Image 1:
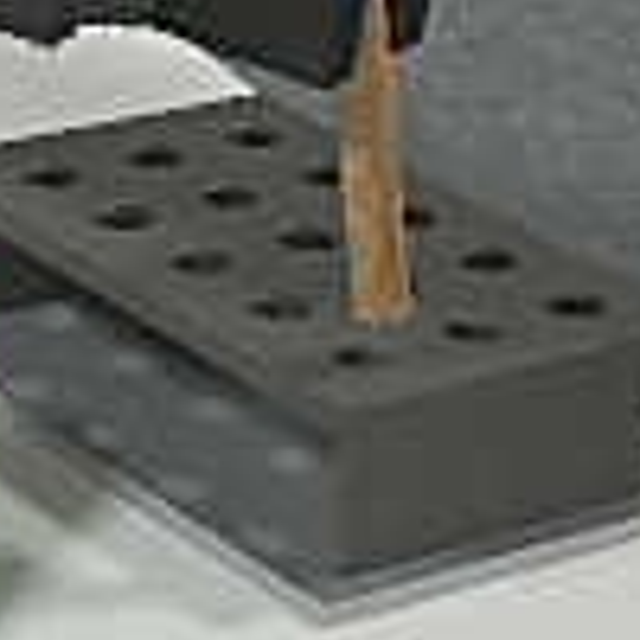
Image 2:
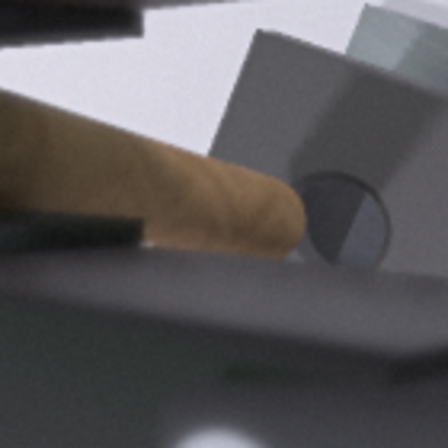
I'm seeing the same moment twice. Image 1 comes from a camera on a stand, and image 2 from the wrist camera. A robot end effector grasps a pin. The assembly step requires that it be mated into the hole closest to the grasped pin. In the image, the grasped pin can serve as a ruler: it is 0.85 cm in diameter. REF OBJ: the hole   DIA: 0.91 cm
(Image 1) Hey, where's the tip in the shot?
[383, 312]

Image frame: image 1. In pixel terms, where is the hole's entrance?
[365, 354]

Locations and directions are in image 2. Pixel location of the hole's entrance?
[330, 227]

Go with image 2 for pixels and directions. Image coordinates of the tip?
[259, 221]

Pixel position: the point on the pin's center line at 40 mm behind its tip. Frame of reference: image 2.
[28, 160]

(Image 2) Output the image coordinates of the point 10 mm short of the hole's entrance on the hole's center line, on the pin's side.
[278, 233]

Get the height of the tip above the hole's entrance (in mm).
7.8 mm

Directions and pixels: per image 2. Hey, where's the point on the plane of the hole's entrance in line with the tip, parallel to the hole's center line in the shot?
[300, 217]

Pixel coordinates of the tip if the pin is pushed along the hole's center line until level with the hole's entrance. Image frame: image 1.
[379, 360]

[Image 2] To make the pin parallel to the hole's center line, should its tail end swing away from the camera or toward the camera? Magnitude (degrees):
Away, 7°

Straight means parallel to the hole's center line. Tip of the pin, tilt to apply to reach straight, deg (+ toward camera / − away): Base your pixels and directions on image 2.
7°

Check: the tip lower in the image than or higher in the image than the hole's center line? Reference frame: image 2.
Higher

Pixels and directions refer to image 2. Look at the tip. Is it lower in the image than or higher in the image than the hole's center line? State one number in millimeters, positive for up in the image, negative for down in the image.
1.2

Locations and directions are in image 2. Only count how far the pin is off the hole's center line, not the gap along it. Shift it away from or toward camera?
Toward

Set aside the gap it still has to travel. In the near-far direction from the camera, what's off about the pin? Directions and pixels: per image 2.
It's too far from the camera.

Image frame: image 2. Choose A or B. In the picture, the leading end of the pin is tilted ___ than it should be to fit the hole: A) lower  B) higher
A

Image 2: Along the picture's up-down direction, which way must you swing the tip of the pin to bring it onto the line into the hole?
Upward
